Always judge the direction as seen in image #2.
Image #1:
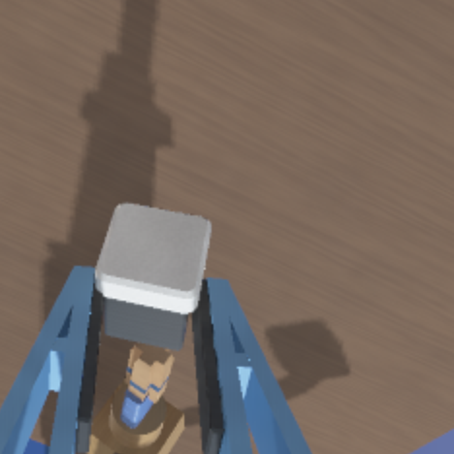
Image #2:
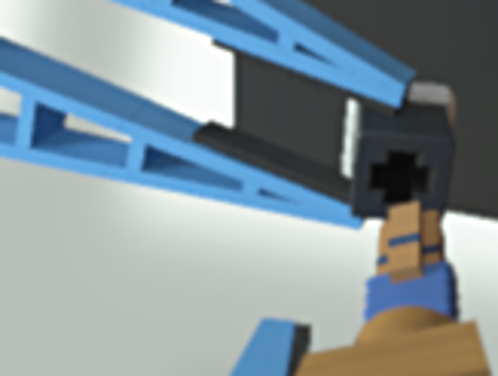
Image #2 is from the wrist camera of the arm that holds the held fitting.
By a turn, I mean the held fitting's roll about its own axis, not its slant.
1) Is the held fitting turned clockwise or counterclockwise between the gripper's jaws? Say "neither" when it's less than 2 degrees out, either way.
counterclockwise
